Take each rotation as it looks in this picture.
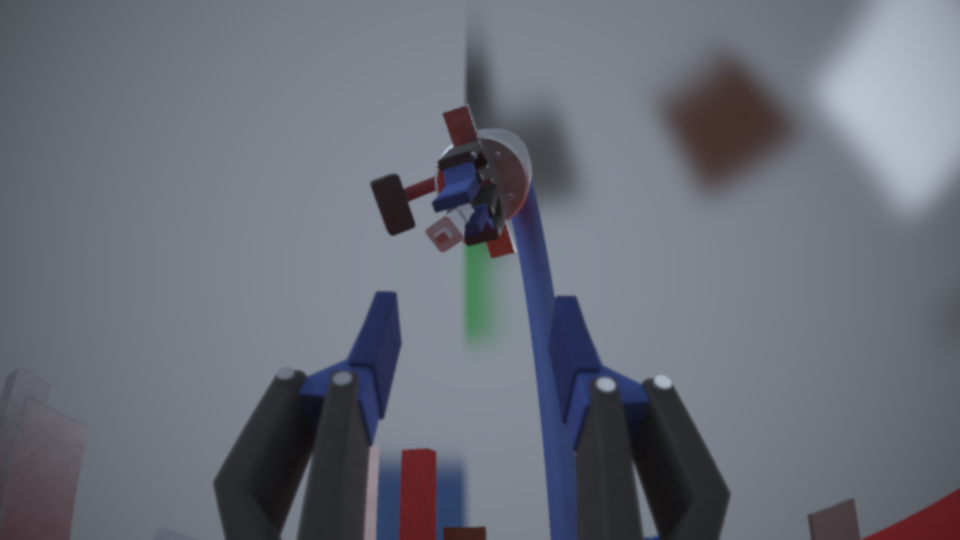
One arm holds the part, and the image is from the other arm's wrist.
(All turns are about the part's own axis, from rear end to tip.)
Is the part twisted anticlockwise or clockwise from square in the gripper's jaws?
anticlockwise

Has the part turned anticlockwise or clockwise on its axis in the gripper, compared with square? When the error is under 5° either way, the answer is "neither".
anticlockwise
